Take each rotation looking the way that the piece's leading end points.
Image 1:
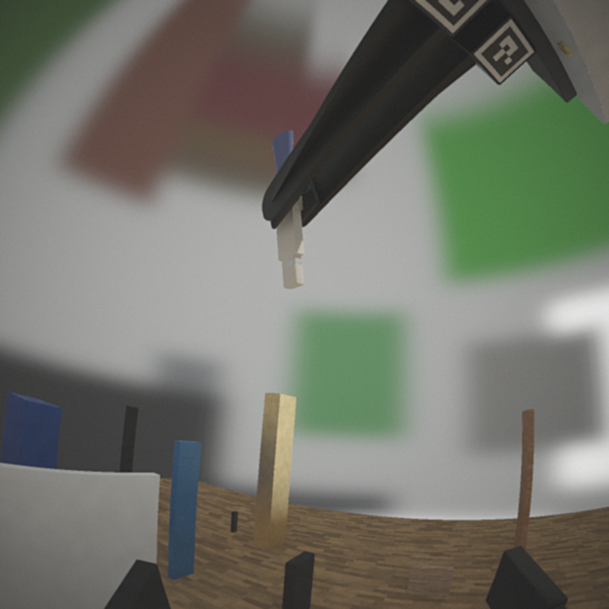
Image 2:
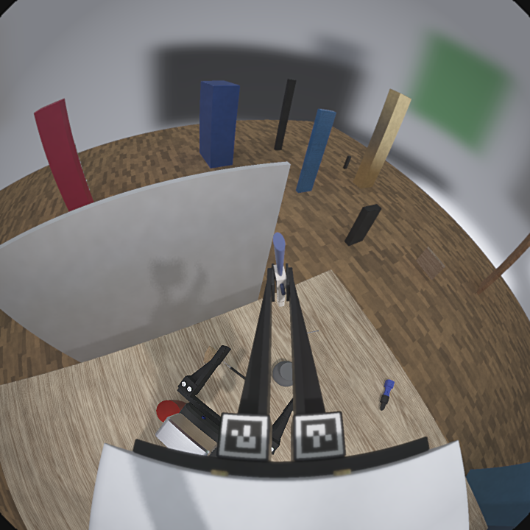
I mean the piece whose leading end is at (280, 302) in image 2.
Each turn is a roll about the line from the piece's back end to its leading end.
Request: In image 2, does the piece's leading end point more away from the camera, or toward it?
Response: away
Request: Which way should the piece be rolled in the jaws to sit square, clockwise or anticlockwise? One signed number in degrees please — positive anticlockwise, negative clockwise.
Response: -9
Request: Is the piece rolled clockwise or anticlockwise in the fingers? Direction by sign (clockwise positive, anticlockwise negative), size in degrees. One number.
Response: -9
